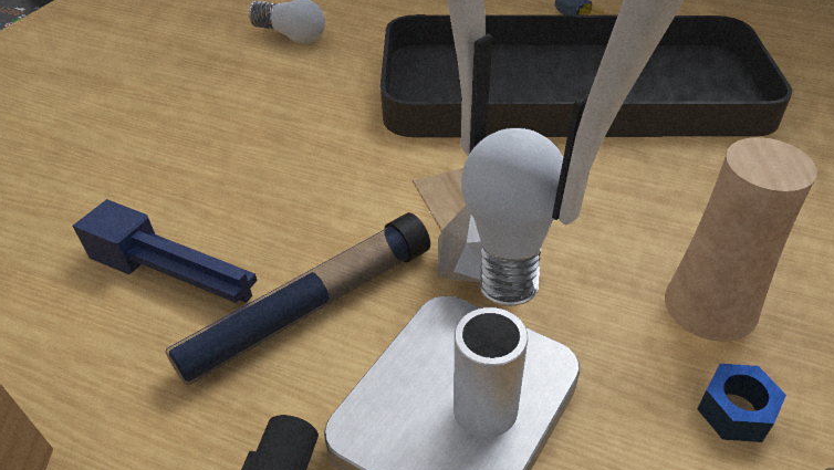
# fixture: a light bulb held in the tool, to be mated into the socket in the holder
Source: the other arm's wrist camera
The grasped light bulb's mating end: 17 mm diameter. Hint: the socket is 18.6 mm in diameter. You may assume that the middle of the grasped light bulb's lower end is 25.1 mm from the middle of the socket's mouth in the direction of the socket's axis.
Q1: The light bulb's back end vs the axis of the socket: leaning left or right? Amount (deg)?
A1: 1.6° left
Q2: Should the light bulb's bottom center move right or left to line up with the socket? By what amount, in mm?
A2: 4.1 mm left
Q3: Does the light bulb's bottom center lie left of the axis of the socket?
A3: no
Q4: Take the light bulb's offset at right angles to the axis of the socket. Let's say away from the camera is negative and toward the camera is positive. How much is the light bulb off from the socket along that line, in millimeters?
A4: +2.8 mm
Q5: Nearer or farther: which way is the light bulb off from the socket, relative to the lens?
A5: Nearer
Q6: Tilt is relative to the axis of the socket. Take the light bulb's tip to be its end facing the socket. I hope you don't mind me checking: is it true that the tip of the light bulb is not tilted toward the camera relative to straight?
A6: No
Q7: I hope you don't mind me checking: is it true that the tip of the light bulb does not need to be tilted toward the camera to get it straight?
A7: Yes
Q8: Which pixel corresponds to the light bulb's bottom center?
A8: x=508, y=289
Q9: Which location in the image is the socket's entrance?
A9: x=491, y=334
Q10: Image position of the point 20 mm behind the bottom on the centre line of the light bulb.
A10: x=512, y=231
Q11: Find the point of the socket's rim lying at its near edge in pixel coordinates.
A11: x=489, y=357
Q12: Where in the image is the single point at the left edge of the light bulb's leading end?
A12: x=482, y=287
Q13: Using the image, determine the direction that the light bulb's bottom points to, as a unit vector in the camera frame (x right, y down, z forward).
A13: [-0.01, 0.80, 0.60]
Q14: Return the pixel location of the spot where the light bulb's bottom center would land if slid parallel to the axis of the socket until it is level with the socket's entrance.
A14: x=503, y=342
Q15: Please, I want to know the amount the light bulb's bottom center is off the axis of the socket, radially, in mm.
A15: 5.0
